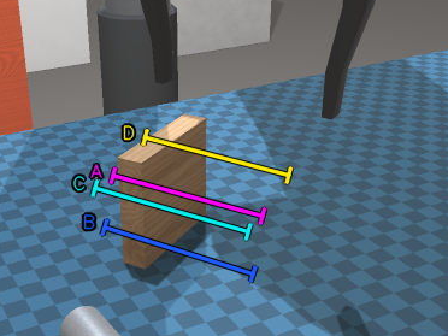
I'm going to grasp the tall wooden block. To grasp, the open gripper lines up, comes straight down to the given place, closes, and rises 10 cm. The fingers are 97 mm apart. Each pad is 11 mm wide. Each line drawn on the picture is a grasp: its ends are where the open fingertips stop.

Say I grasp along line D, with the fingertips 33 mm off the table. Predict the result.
The fingers miss it, and close on air.
